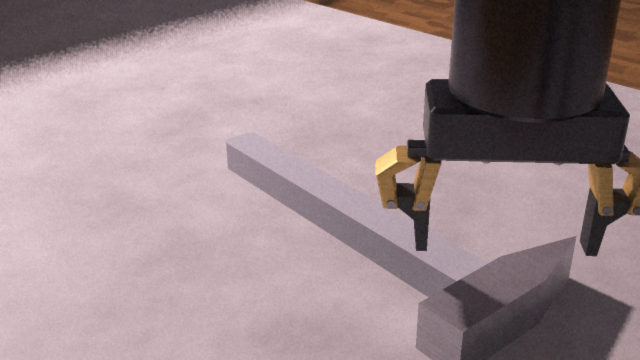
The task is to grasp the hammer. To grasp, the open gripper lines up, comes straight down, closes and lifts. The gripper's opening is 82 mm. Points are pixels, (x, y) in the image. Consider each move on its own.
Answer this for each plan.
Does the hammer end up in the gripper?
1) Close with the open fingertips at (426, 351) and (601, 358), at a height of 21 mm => No
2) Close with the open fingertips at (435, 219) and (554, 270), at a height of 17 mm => No
